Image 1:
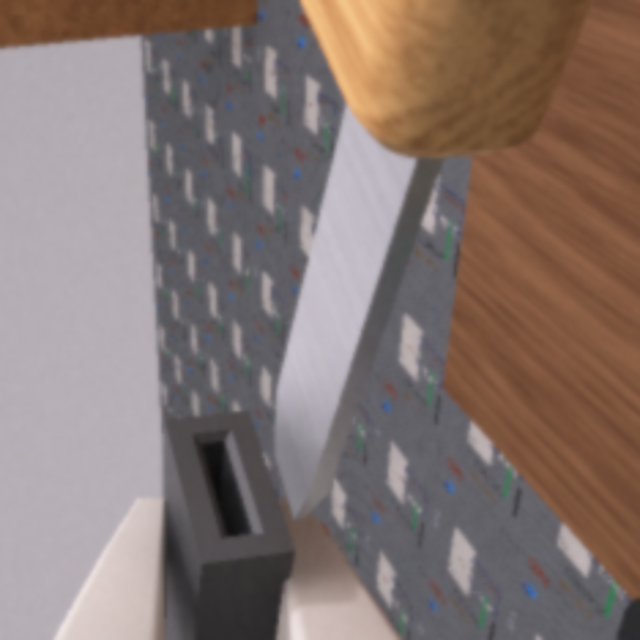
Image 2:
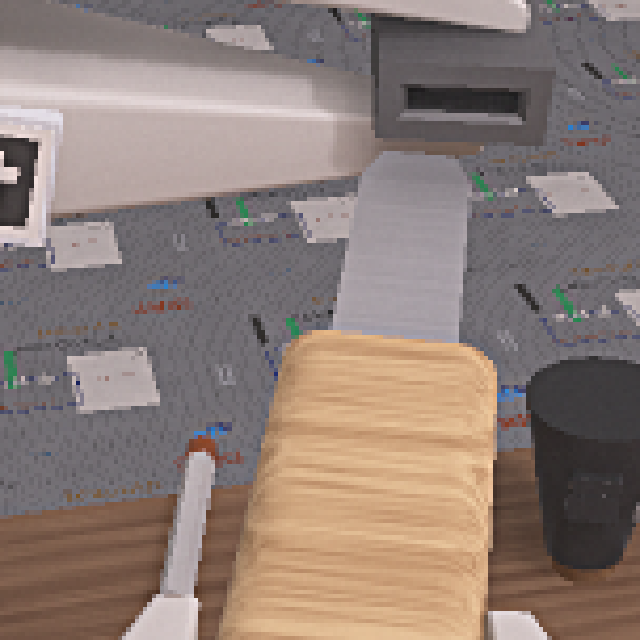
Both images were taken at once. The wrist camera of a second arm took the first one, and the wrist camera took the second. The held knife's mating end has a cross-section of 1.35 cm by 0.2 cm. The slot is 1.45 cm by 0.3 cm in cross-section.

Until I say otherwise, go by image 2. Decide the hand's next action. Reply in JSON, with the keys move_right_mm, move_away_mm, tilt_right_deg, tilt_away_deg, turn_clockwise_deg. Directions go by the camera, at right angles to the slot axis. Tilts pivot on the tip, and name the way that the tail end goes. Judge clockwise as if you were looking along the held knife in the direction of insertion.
{"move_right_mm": 6.3, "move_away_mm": -4.3, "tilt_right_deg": 6, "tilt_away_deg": -1, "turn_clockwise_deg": 0}
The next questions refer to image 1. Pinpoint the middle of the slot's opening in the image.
(226, 481)
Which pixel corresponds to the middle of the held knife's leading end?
(288, 485)
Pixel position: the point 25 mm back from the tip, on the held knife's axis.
(335, 325)
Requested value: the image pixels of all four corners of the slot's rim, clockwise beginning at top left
(201, 438), (225, 435), (254, 528), (227, 532)
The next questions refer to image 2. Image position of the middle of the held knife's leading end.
(419, 156)
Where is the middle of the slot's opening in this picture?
(463, 104)
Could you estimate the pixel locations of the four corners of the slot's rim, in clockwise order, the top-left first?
(407, 90), (521, 96), (518, 118), (405, 112)
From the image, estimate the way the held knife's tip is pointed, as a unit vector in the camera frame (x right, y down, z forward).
[0.13, -0.63, 0.77]
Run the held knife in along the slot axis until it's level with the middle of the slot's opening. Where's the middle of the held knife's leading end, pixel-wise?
(418, 142)
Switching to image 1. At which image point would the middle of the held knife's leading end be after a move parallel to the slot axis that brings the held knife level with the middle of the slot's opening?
(284, 510)
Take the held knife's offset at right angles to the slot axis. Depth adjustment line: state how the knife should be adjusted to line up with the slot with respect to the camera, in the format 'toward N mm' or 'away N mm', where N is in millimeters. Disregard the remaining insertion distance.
away 3.1 mm
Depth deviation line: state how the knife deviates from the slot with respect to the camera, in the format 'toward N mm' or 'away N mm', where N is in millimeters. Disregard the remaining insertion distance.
toward 3.1 mm
